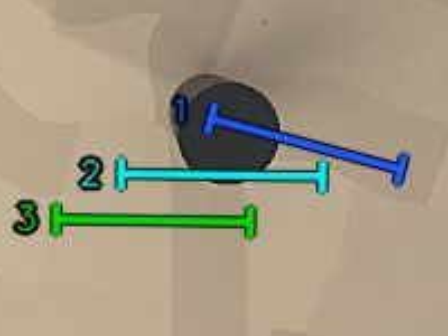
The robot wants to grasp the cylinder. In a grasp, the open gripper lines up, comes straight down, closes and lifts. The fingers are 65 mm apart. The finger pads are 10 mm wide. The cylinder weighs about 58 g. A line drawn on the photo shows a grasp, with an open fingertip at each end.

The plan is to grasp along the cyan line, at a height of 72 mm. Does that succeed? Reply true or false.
false
